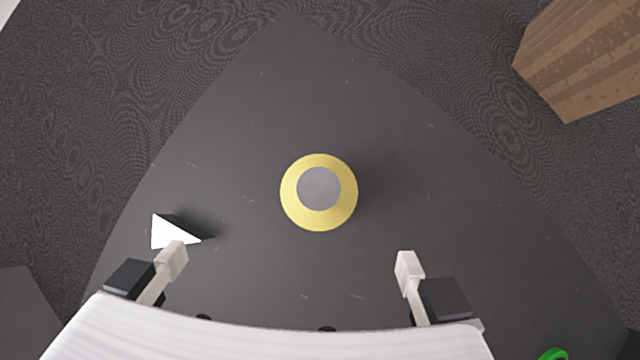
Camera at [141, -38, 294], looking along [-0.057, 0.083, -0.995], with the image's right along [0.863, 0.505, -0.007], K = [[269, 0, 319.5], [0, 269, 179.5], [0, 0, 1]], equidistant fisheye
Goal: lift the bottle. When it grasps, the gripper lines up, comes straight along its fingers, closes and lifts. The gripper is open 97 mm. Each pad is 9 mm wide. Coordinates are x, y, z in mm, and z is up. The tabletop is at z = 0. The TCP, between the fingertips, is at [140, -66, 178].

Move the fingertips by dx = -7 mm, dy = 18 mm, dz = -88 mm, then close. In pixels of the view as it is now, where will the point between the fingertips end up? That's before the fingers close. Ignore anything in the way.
[305, 212]

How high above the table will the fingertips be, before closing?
90 mm

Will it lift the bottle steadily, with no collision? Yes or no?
No
